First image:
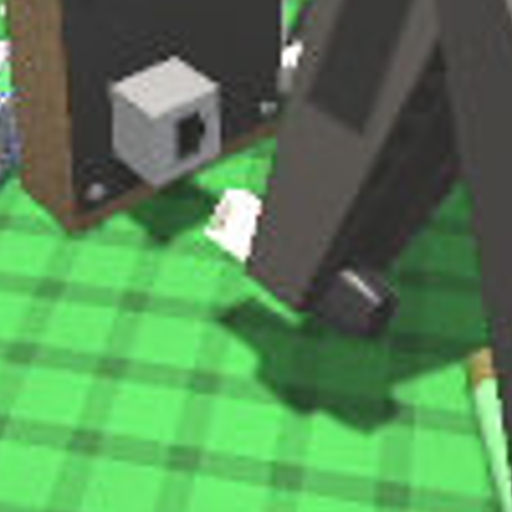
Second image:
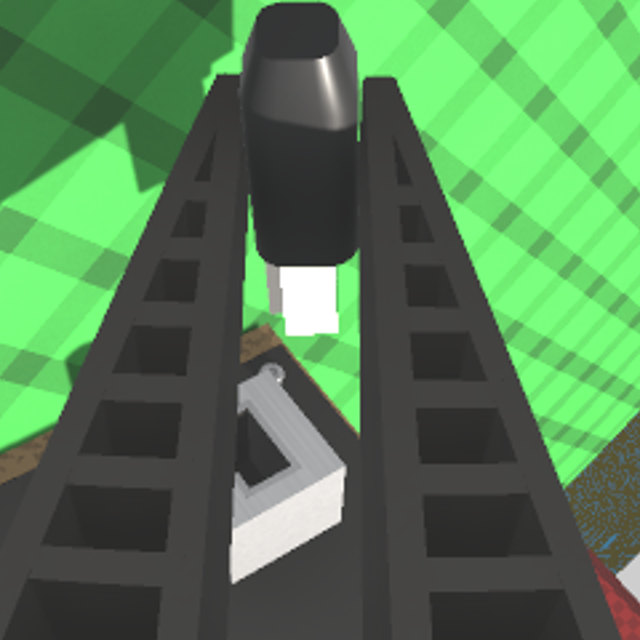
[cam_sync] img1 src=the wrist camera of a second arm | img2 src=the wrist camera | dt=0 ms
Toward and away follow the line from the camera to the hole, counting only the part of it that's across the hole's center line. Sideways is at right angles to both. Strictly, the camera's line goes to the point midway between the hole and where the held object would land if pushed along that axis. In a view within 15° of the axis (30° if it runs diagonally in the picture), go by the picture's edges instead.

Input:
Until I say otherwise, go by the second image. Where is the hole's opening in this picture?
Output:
(248, 447)
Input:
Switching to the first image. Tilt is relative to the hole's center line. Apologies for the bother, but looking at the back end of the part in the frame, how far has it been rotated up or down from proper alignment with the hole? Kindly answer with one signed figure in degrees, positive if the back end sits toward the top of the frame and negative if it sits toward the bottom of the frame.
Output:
+3°
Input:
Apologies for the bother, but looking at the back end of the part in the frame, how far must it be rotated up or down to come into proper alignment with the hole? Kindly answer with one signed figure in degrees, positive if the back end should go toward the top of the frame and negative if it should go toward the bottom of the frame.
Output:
-3°
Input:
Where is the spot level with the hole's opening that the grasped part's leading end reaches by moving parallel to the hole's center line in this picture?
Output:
(151, 155)
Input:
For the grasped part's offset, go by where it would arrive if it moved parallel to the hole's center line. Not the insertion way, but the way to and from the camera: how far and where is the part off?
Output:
6.6 mm too close to the camera
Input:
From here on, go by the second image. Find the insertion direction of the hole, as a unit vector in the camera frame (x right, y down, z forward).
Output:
[-0.03, 0.72, 0.69]
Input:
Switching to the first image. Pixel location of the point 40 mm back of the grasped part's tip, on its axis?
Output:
(357, 302)
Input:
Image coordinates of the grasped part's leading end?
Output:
(224, 211)
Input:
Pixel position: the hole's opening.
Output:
(187, 137)
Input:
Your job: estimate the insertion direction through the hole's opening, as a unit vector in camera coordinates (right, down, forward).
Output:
[-0.61, -0.36, 0.71]
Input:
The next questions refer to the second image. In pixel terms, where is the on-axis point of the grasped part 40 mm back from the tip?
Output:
(299, 75)
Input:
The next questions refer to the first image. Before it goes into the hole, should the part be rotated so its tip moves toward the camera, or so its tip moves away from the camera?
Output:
It should be rotated so its tip moves away from the camera.
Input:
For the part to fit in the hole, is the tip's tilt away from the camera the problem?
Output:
No
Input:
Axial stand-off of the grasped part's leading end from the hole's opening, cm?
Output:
2.73 cm
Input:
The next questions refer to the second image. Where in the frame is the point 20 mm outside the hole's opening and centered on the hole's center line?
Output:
(244, 369)
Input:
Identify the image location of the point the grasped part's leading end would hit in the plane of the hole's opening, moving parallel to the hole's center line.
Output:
(308, 412)
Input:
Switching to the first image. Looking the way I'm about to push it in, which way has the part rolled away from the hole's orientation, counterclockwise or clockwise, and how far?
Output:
Clockwise, 35°.
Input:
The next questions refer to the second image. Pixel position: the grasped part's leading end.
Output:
(312, 299)
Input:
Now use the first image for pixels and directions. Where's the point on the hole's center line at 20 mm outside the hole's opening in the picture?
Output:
(239, 176)
